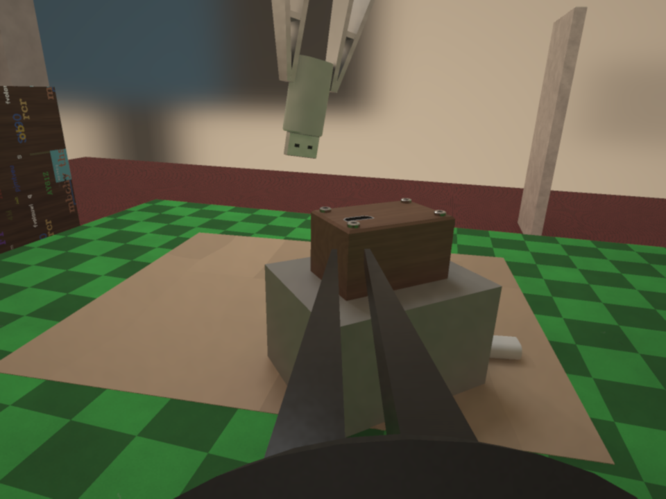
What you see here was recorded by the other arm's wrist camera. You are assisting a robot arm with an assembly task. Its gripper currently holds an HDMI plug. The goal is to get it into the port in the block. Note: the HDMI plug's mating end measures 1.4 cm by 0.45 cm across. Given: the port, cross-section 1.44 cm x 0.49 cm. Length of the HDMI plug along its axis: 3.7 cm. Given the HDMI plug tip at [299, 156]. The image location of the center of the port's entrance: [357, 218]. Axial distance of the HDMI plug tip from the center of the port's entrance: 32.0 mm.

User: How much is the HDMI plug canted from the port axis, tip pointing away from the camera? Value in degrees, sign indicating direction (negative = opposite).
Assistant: -5

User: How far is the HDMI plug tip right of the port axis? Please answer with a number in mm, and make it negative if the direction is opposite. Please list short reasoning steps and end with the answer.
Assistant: Tip at [299, 156], port at [357, 218]
Gap along the axis ≈ 32.0 mm
Pushed straight in, it lands at [299, 231]
Its miss has a component of 58.2 px left
Scale that way ≈ 2.19 px/mm
Offset = 58.2 / 2.19 = 26.6 mm
So: -26.6

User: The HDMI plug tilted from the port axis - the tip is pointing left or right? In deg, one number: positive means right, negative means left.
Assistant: -9

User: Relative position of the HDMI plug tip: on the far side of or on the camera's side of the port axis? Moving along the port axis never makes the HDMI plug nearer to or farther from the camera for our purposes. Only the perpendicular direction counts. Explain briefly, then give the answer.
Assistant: Tip at [299, 156], port at [357, 218]
Gap along the axis ≈ 32.0 mm
Pushed straight in, it lands at [299, 231]
Its miss has a component of 14.4 px towards the camera
Scale that way ≈ 0.64 px/mm
Offset = 14.4 / 0.64 = 22.5 mm
So: Camera's side

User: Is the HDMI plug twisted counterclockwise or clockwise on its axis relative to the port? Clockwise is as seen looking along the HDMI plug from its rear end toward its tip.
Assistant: Counterclockwise
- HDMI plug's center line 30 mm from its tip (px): [310, 78]
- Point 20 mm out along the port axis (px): [359, 177]
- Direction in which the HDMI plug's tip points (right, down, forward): [-0.17, 0.95, 0.27]
